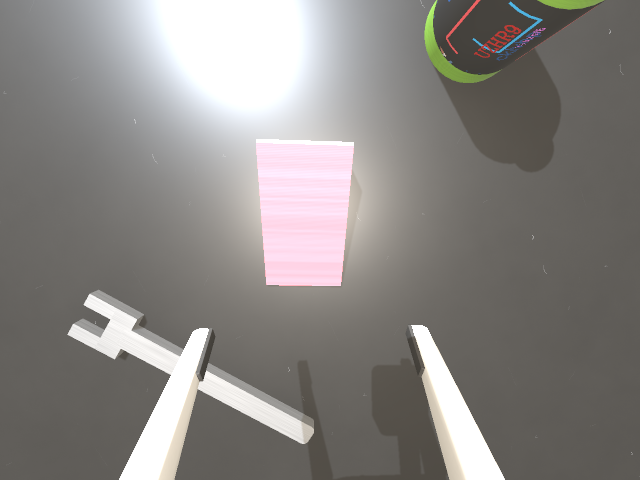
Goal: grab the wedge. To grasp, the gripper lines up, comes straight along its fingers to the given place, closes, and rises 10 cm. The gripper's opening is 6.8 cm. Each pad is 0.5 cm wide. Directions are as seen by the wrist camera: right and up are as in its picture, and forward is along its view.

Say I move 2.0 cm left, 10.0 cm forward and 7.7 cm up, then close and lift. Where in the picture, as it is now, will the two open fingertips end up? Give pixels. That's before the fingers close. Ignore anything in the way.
[236, 173] and [336, 173]

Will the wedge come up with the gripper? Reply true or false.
false

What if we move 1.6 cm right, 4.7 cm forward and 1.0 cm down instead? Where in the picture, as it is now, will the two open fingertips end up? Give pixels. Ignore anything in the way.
[277, 323] and [410, 321]

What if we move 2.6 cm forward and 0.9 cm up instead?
[235, 293] and [389, 291]
